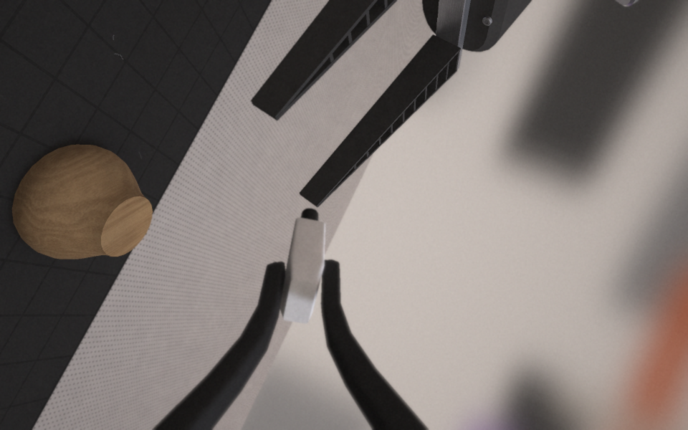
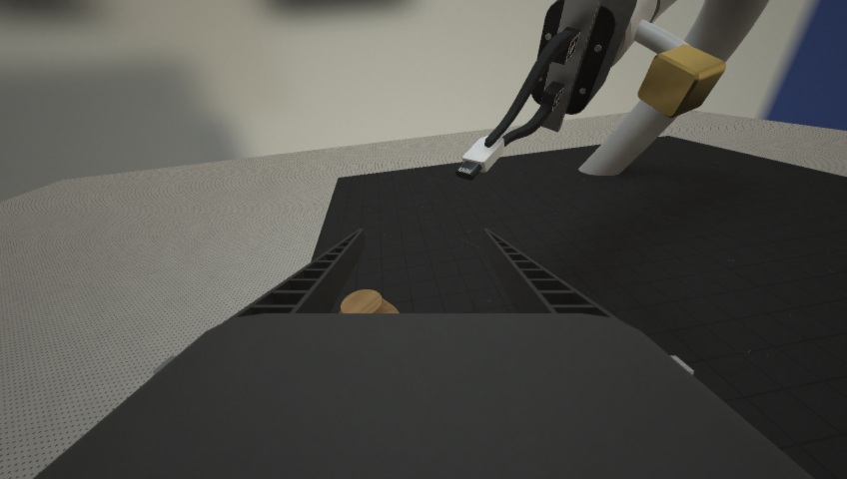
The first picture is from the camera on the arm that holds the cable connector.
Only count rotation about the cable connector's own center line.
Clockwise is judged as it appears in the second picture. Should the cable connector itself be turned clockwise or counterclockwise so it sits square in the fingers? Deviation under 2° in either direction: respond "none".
Clockwise
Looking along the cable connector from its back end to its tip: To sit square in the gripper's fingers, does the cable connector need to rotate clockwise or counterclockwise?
Counterclockwise
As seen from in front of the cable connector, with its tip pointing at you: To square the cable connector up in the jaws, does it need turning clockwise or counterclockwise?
Clockwise
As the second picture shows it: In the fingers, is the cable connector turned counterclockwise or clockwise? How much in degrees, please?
Counterclockwise, 15°
